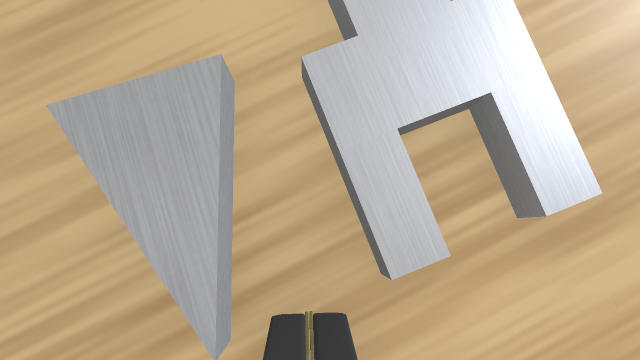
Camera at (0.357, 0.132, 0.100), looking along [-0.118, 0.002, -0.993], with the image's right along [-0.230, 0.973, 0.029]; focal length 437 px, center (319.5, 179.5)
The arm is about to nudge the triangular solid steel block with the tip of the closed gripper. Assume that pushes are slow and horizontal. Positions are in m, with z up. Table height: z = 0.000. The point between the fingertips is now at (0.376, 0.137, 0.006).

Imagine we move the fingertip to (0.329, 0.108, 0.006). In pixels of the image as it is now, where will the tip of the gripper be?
(233, 79)

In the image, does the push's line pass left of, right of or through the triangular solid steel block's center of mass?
Right of it

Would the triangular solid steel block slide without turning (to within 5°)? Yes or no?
No
